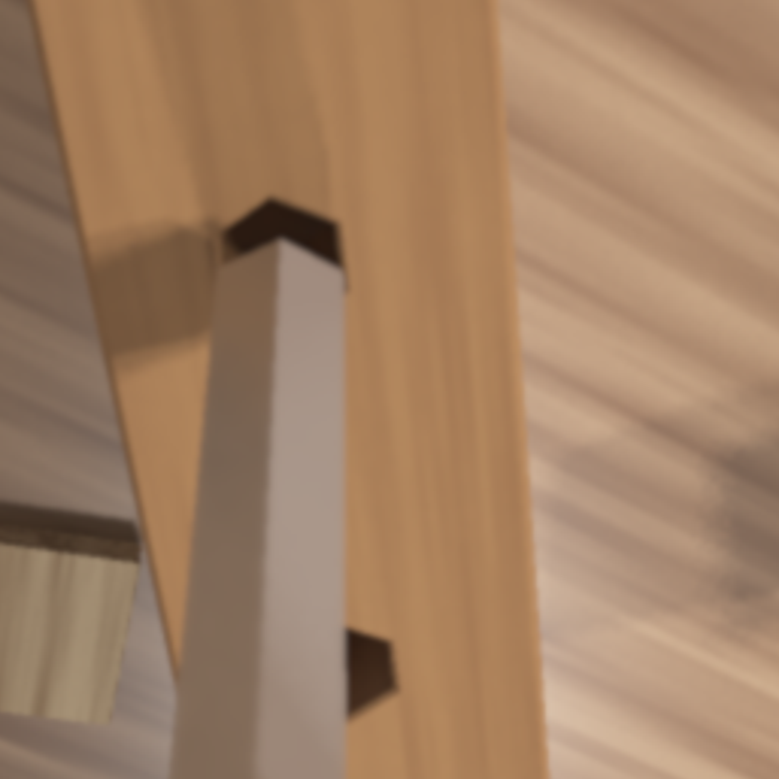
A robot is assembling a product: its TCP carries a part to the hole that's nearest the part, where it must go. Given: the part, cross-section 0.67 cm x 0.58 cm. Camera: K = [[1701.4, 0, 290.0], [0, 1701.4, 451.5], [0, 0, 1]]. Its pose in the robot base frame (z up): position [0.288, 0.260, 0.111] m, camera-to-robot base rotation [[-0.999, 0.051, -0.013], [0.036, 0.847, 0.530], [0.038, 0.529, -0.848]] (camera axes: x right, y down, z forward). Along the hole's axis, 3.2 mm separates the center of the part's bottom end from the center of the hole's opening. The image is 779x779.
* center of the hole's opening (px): [278, 265]
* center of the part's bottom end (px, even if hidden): [280, 294]
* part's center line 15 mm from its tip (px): [270, 510]
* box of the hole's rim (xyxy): [212, 202, 343, 325]
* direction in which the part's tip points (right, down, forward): [0.02, -0.65, 0.76]
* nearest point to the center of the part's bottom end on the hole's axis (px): [280, 295]
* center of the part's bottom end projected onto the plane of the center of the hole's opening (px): [277, 265]
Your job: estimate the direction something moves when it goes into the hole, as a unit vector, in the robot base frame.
[0.00, 0.00, -1.00]
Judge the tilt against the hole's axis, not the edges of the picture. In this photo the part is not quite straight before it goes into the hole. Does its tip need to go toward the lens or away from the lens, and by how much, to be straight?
Away from the lens, 8°
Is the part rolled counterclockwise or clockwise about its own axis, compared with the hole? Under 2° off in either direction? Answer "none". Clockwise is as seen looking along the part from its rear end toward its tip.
clockwise
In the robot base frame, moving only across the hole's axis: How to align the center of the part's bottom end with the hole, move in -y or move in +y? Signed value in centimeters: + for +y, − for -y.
0.00
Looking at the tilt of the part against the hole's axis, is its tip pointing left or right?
right
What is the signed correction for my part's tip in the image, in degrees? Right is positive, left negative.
-4°
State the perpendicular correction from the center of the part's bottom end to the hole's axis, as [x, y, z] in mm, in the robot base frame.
[0.0, 0.0, 0.0]
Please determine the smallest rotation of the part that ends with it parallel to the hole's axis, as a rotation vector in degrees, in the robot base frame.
[8, -4, 0]
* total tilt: 9°
